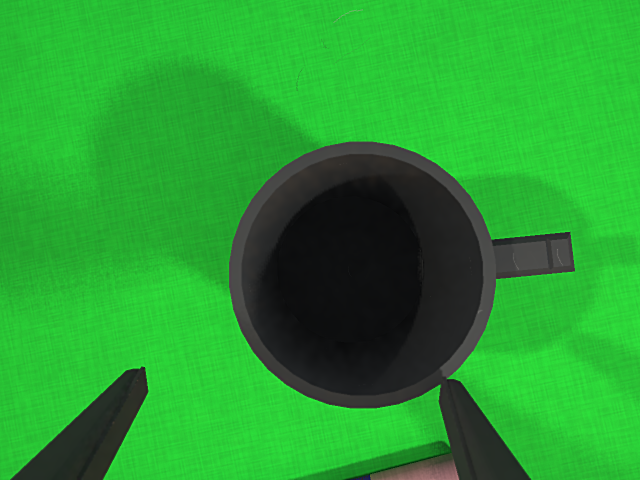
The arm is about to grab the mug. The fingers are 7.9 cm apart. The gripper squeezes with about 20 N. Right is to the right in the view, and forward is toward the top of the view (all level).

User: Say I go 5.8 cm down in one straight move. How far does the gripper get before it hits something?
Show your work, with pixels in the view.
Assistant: Path of the gripper's tip: (292, 384) to (304, 348)
Height above the table: 10.1 cm to 4.3 cm
After 0.3 cm, a finger hits the mug at (438, 384).
Answer: About 0.3 cm
